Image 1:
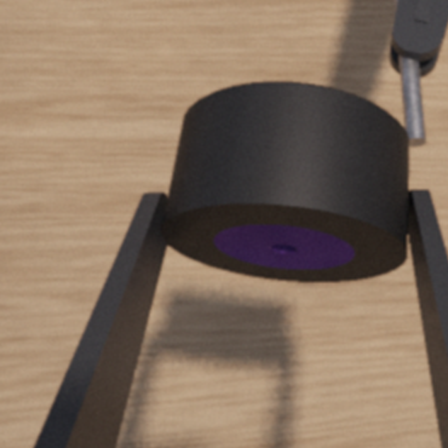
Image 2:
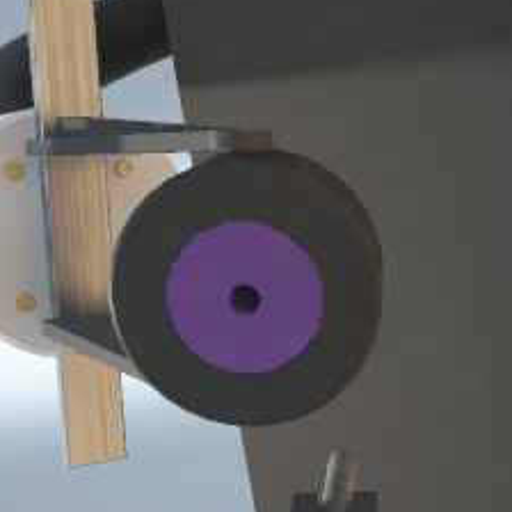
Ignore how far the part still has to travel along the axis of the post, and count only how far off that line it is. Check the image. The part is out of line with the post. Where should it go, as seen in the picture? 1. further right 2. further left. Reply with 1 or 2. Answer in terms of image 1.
1

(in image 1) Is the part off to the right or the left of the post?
It's off to the left.

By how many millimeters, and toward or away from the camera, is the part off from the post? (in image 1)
15.7 mm toward the camera.

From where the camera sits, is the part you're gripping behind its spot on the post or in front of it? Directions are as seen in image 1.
In front

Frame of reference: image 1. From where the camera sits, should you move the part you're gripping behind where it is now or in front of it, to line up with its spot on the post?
Behind

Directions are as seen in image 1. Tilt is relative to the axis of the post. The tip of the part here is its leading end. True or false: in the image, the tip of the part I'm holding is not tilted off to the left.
True
